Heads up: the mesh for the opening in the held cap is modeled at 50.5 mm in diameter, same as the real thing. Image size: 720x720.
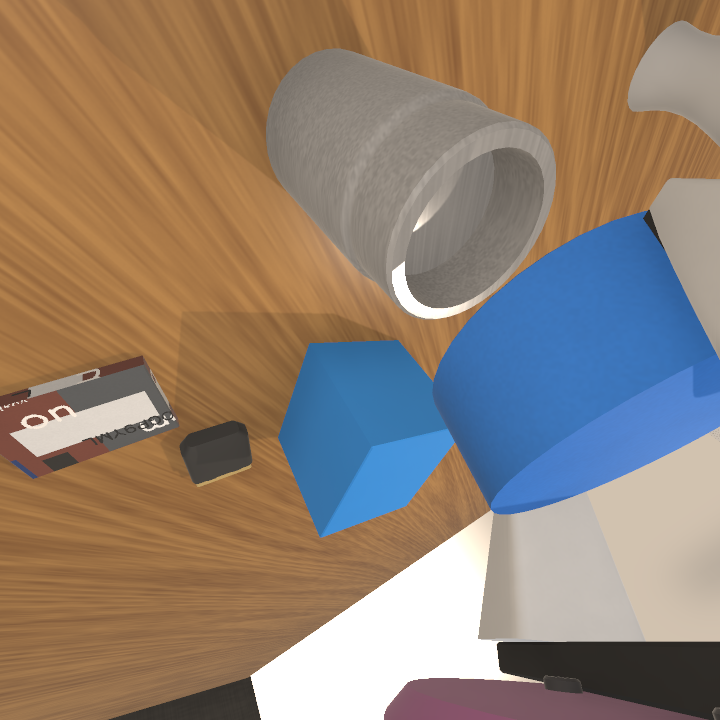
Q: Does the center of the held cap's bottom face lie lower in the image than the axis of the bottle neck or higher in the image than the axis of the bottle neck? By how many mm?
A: 5.9 mm lower

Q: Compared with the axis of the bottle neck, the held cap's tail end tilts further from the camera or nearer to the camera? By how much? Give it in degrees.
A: 5° nearer

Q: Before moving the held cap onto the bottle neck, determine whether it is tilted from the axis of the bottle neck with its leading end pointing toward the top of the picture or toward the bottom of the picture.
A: Up

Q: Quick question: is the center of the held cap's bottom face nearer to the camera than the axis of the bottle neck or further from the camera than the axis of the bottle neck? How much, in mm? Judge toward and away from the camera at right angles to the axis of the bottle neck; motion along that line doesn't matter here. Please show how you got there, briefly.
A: Leading end at [561, 341], bottle neck at [475, 239]
Gap along the axis ≈ 33.0 mm
Pushed straight on, it lands at [455, 257]
Its miss has a component of 5.5 px nearer to the camera
Scale that way ≈ 2.53 px/mm
Offset = 5.5 / 2.53 = 2.2 mm
Final answer: 2.2 mm nearer

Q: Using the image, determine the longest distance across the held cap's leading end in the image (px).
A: 325

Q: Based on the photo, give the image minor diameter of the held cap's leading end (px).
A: 128

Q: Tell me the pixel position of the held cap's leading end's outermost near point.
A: [493, 293]

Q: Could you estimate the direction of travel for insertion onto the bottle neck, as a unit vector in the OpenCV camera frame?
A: [-0.46, -0.65, 0.60]

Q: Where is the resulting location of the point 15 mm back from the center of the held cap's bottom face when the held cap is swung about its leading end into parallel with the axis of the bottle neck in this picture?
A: [631, 397]

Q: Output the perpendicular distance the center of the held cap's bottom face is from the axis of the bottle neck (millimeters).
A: 6.3
